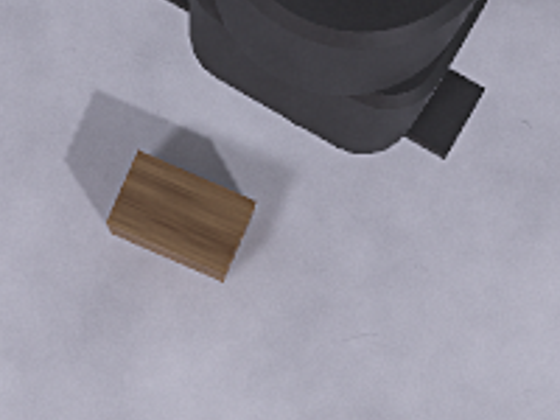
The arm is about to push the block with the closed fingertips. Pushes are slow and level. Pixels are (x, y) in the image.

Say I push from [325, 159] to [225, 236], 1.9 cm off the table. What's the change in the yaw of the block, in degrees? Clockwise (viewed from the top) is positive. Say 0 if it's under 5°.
29
